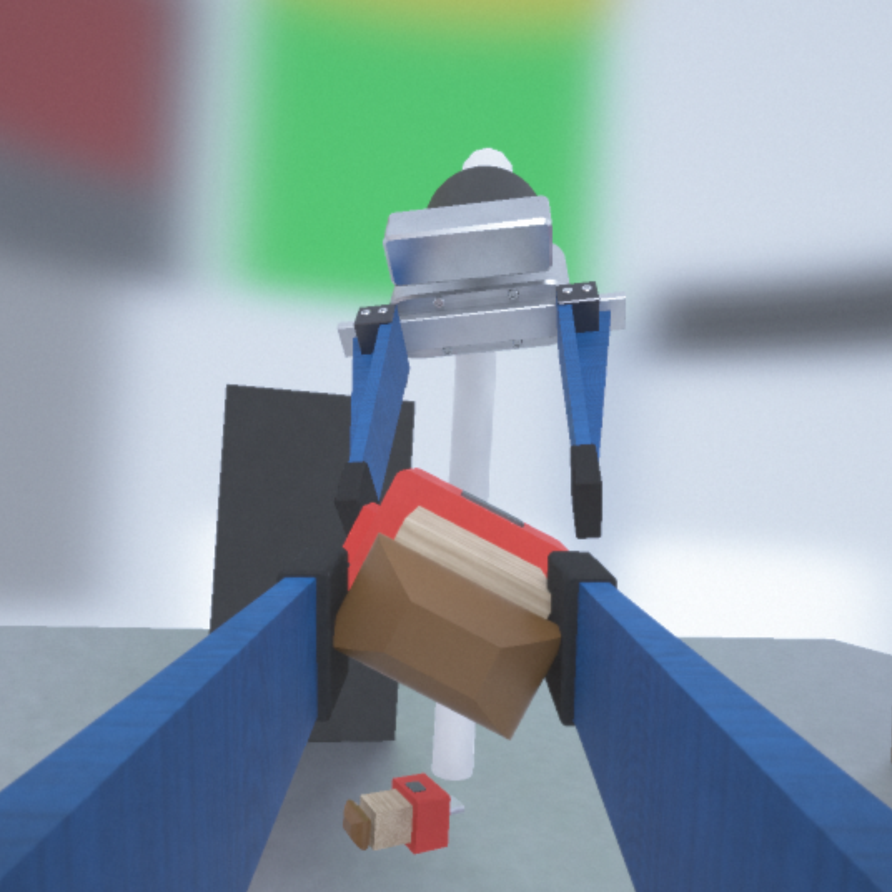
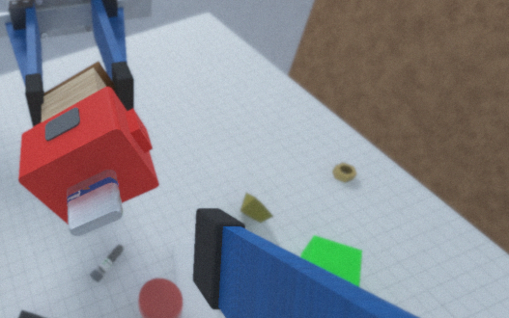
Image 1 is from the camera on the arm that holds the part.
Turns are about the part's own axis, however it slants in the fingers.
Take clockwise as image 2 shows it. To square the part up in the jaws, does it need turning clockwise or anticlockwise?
clockwise

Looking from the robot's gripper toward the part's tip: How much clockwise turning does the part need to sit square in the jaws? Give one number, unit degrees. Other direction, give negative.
-26

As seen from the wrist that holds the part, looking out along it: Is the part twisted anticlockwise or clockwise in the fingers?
clockwise

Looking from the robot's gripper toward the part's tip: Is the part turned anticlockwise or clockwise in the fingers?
clockwise
